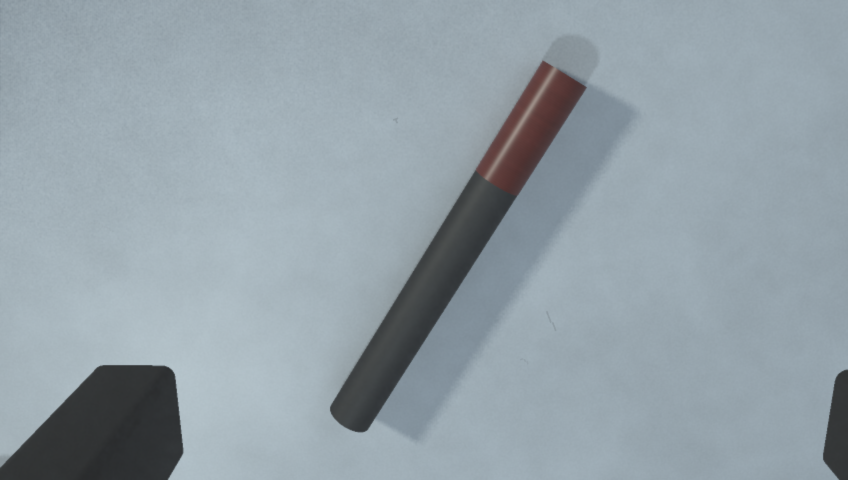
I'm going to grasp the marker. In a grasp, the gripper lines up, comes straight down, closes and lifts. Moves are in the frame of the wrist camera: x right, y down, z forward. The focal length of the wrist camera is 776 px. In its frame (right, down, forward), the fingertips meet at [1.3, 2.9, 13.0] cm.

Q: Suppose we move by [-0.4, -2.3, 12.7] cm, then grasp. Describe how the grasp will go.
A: It slips out of the fingers as they lift.

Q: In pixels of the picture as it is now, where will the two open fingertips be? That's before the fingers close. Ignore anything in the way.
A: [289, 256] and [613, 257]

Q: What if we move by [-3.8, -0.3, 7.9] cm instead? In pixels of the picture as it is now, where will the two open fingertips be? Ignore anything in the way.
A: [132, 333] and [527, 335]

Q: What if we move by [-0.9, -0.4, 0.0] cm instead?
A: [131, 383] and [771, 387]
